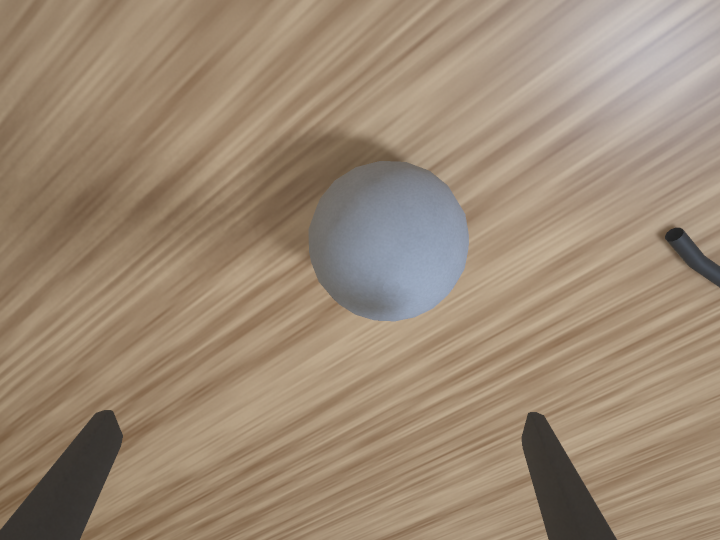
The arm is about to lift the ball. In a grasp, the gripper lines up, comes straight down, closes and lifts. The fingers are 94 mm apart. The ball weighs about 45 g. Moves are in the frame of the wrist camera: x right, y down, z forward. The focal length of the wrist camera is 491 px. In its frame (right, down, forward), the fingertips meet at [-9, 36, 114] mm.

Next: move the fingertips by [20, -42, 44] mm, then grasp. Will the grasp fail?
No
